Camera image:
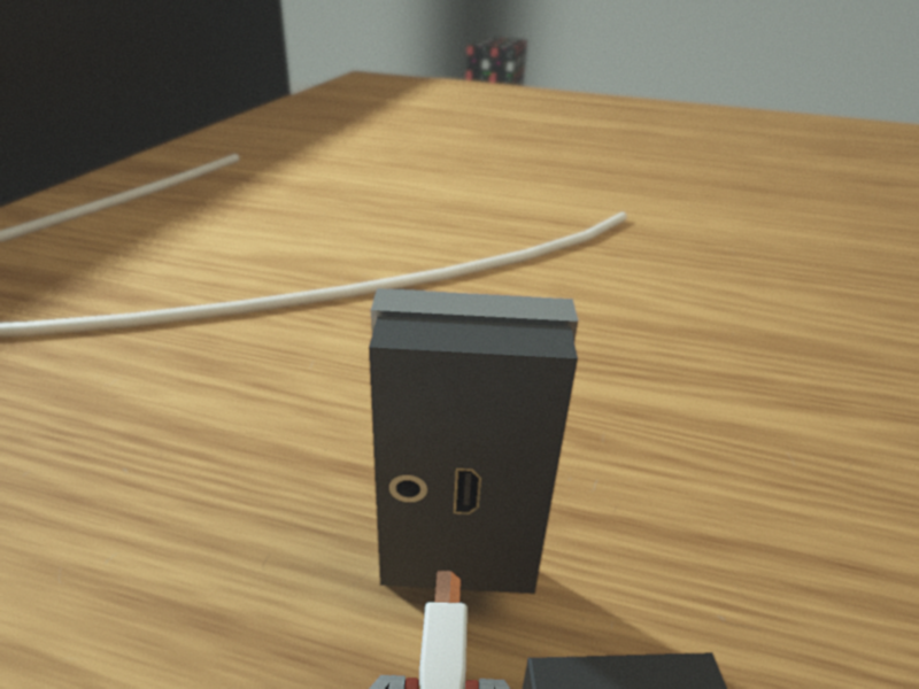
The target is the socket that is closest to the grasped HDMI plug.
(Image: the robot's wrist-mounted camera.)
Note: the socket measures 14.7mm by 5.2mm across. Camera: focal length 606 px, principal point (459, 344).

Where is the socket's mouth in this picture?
(467, 492)
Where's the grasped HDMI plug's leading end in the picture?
(448, 595)
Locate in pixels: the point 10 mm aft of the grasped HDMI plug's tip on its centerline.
(446, 638)
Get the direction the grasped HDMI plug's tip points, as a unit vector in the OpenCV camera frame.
[0.03, -0.45, 0.89]
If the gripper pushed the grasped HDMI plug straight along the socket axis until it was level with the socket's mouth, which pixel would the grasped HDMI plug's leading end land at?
(454, 489)
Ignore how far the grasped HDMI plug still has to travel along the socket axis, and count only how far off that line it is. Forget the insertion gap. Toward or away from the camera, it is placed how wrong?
Too much toward the camera
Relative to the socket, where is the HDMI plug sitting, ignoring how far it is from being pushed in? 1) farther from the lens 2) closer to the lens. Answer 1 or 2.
2
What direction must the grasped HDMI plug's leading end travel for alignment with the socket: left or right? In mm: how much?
3.1 mm right
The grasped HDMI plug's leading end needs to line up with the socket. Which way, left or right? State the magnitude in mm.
3.1 mm right
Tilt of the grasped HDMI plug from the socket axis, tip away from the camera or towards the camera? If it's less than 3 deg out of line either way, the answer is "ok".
Away
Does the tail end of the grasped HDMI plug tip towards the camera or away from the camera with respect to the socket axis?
Towards
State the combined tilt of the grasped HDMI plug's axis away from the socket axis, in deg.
7
